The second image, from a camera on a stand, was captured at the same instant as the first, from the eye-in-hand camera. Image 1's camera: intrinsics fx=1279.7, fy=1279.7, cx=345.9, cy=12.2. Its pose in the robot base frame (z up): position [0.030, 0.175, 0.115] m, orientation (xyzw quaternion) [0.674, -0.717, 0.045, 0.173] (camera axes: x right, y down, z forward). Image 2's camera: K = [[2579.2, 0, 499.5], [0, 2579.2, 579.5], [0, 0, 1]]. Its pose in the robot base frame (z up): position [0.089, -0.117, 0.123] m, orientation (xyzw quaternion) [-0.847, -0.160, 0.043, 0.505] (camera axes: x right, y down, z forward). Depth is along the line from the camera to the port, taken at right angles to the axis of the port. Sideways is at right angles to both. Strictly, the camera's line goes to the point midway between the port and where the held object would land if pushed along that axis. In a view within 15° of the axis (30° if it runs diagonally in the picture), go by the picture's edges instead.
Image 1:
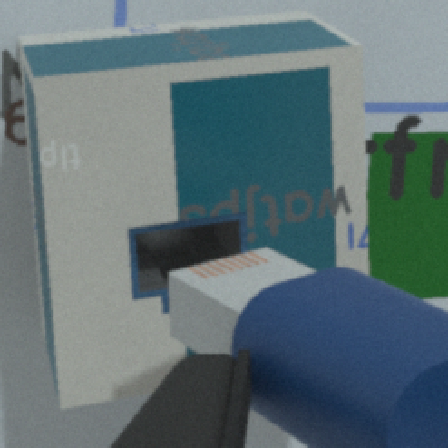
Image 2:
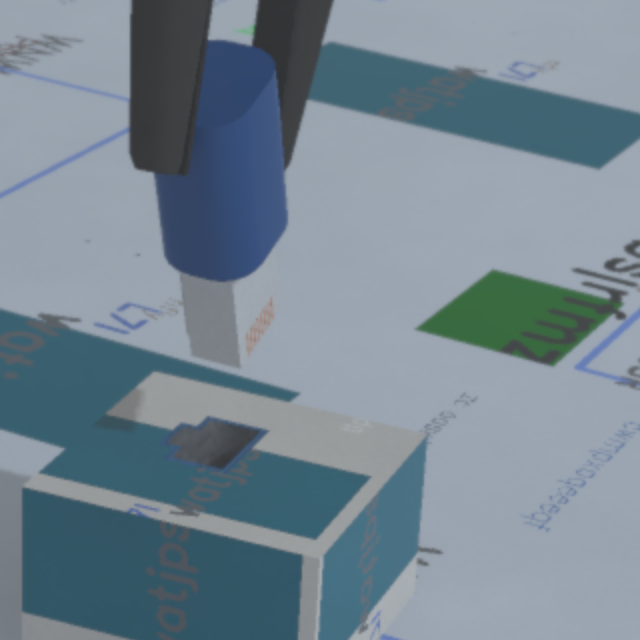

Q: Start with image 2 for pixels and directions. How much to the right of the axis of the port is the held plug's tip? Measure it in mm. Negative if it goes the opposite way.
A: 1.9

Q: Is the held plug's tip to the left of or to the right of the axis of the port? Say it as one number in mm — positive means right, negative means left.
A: 1.9

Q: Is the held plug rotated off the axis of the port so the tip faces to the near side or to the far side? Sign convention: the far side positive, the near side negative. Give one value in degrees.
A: 18

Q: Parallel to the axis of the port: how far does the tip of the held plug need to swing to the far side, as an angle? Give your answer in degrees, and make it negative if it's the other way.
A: -18

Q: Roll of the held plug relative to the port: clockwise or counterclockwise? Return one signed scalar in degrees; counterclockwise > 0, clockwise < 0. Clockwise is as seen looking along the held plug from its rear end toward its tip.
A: -2

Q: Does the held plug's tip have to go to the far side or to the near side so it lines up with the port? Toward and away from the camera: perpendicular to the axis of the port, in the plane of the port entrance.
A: far side

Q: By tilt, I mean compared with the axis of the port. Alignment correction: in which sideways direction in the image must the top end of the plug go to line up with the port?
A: Right

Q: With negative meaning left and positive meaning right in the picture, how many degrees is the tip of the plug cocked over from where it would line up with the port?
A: 6°
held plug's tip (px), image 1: [218, 290]
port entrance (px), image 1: [189, 255]
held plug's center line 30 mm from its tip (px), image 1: [404, 393]
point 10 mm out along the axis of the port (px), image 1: [207, 288]
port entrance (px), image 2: [216, 444]
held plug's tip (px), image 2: [236, 333]
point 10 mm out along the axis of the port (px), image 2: [219, 371]
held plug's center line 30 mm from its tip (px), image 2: [216, 136]
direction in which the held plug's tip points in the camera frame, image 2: [0.00, 0.68, 0.74]
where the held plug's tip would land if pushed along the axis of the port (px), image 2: [231, 447]
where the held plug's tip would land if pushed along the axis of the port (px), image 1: [188, 239]

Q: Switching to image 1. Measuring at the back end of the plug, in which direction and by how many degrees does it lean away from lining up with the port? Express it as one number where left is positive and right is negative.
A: -18°

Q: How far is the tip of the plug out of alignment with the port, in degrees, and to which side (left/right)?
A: 18 degrees, left
